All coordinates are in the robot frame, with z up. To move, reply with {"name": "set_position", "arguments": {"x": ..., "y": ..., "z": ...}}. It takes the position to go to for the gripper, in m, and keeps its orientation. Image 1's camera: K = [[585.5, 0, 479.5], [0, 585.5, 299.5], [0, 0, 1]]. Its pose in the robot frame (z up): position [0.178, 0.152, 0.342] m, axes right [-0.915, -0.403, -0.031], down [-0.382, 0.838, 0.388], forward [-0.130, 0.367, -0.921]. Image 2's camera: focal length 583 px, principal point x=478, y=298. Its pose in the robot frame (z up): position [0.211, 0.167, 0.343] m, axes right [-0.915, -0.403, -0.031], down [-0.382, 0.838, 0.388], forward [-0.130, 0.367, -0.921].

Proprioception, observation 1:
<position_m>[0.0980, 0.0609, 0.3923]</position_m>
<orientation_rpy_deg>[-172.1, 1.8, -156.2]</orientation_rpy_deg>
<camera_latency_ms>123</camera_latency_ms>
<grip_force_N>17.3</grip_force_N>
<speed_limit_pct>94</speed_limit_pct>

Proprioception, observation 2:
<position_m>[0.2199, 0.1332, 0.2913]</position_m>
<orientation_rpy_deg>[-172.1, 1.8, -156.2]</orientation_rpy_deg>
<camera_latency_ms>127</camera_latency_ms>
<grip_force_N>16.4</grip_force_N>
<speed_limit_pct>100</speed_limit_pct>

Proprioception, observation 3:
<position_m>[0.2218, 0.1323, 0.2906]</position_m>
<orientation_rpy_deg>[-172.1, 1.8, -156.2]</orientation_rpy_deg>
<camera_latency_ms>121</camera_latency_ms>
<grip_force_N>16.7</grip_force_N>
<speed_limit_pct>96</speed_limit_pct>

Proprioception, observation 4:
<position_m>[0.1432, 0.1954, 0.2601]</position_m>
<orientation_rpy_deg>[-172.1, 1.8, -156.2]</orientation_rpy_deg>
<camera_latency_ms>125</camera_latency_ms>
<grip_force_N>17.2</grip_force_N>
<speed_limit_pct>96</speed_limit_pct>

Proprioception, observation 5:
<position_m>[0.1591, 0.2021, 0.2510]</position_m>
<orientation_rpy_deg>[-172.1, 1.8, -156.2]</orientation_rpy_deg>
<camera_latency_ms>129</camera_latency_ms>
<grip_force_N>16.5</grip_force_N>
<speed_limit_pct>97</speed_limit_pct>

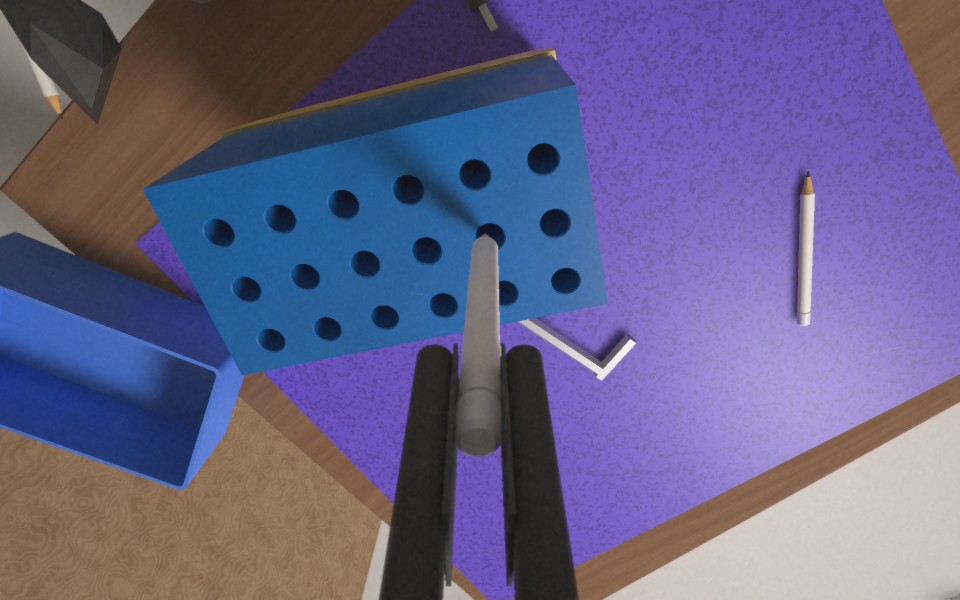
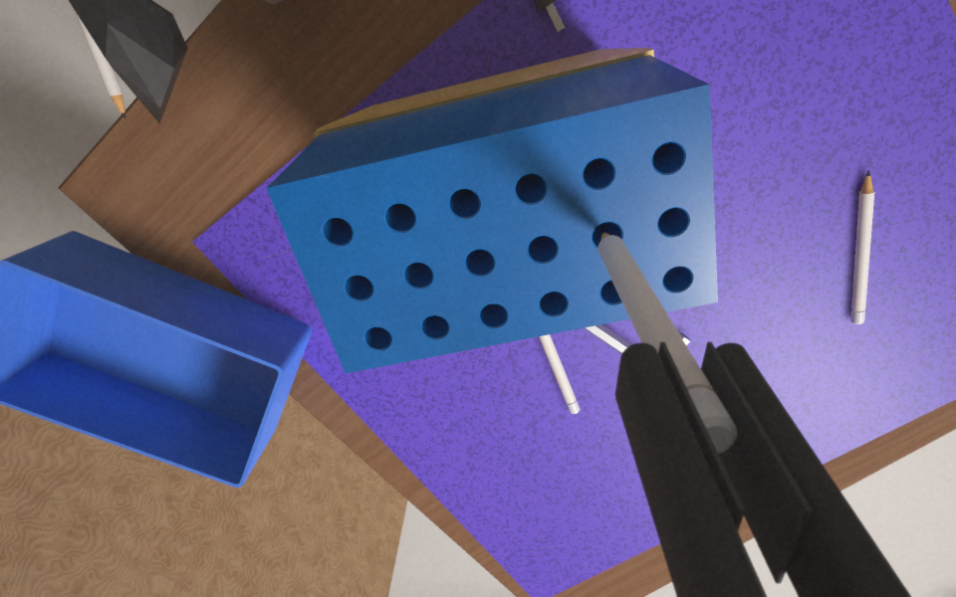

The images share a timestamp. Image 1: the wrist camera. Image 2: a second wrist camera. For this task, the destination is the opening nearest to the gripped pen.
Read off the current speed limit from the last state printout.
97%

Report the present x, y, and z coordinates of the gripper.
[0.1591, 0.2021, 0.2510]

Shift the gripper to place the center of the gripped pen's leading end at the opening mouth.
{"name": "set_position", "arguments": {"x": 0.1574, "y": 0.2025, "z": 0.2507}}

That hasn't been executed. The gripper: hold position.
{"name": "set_position", "arguments": {"x": 0.1591, "y": 0.2021, "z": 0.2510}}
